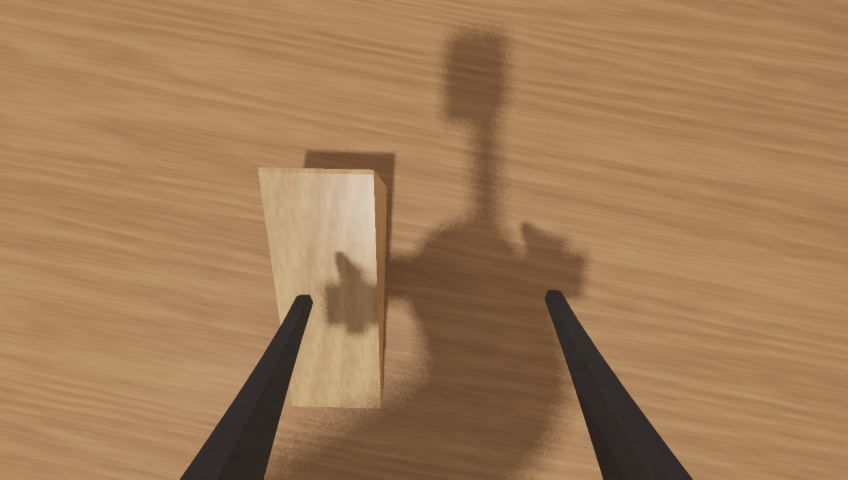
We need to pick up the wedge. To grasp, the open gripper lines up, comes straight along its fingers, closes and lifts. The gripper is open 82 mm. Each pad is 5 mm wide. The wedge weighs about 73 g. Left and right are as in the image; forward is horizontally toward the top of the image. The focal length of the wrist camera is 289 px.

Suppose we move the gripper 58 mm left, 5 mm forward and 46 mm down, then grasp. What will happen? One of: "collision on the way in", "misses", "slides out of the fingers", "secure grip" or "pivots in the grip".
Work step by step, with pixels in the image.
Open fingertips: [234, 270] and [394, 267]
Their height above the table: 11 mm
Way in: clear.
The fingers overlap it by 18 mm from their tips.
Width at the pads: 48 mm
Once gripped, the pads press on it head-on.
Weight: about 73 g
Center of mass: [333, 266]
The pads can hold that.
Answer: secure grip

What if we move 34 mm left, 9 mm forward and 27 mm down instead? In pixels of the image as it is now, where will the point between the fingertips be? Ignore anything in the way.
[351, 265]

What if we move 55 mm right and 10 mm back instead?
[587, 324]

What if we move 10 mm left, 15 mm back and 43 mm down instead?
[407, 309]

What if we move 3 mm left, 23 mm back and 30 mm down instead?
[421, 334]

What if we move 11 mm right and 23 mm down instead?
[453, 286]

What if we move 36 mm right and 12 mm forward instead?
[530, 262]

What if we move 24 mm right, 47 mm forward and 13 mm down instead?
[488, 172]

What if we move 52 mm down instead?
[427, 277]
